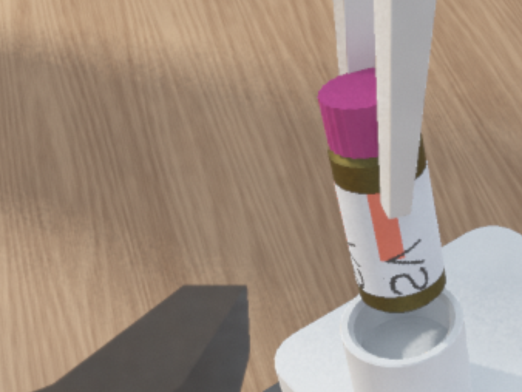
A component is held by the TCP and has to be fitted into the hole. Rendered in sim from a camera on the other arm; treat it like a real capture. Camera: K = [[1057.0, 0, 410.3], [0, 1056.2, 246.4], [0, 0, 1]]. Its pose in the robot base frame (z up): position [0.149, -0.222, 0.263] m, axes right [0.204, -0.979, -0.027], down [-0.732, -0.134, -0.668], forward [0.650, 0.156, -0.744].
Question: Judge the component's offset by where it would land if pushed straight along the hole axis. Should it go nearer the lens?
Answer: Yes
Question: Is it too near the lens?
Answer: No
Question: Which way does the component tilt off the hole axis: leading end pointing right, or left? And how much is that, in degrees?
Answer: 1 degree right
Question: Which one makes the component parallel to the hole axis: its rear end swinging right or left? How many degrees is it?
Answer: 1 degree right
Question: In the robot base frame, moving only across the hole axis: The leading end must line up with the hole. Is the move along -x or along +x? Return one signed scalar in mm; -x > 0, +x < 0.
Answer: +7.2
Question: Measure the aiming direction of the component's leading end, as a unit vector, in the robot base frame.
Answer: [-0.22, -0.18, -0.96]
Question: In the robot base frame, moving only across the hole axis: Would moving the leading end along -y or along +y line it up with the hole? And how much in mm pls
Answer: 0.6 mm -y
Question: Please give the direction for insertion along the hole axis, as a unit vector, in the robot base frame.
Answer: [-0.10, -0.11, -0.99]
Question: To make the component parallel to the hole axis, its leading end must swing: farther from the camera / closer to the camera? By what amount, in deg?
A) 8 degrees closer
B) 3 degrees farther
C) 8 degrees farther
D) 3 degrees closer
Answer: C
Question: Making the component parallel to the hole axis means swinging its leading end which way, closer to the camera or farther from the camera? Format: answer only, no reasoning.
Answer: farther
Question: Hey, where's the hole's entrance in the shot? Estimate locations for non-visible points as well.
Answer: (401, 319)
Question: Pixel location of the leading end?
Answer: (404, 291)
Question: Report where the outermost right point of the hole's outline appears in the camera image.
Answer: (449, 311)
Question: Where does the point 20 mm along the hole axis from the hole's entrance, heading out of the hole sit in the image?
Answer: (390, 259)
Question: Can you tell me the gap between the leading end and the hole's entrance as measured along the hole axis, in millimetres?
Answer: 2.6
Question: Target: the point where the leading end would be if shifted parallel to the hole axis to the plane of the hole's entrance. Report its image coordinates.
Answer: (405, 298)
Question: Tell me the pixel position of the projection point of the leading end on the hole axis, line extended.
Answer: (400, 312)
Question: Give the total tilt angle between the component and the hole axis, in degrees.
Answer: 8
